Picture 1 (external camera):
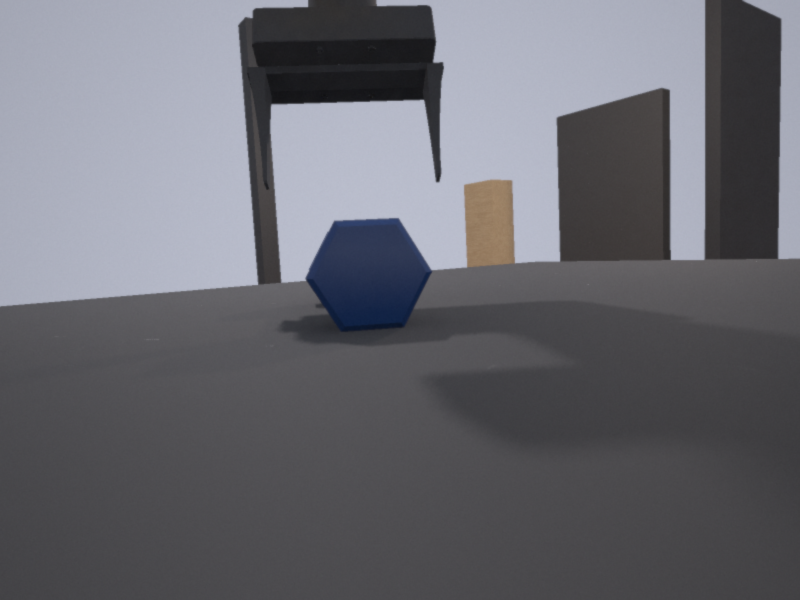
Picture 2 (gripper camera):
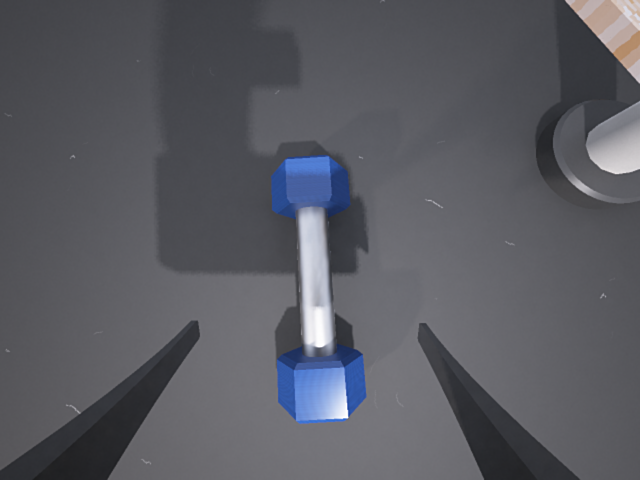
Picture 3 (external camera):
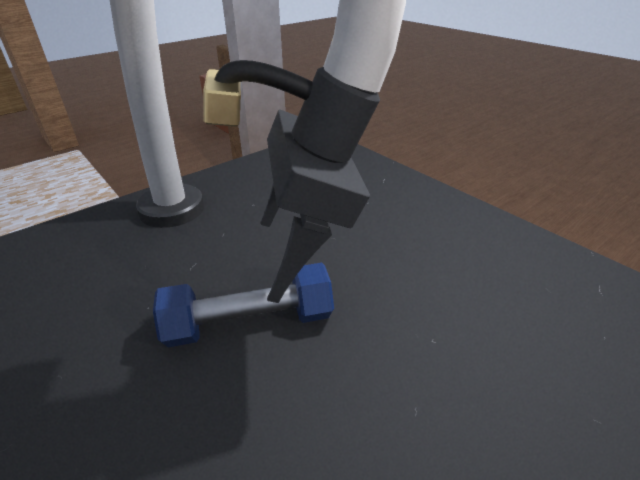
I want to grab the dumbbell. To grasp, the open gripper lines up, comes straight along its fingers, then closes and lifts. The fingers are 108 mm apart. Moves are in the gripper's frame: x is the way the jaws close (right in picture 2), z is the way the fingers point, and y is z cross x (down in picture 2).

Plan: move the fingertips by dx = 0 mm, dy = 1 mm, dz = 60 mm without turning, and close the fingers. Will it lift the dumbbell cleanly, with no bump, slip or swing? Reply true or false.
true

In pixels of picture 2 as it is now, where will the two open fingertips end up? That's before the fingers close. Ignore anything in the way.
[238, 280] and [389, 281]

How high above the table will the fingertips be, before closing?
26 mm

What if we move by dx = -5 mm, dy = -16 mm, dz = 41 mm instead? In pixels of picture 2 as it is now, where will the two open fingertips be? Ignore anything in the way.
[219, 266] and [390, 267]

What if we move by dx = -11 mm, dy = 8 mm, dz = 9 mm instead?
[188, 331] and [390, 334]

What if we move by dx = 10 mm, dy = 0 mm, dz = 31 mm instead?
[238, 298] and [417, 300]

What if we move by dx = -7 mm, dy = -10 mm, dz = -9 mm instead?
[172, 320] and [412, 322]

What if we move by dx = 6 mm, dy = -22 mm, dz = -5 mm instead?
[201, 292] and [440, 294]

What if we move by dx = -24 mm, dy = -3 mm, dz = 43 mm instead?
[193, 284] and [358, 286]

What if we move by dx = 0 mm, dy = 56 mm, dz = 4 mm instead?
[214, 410] and [405, 413]
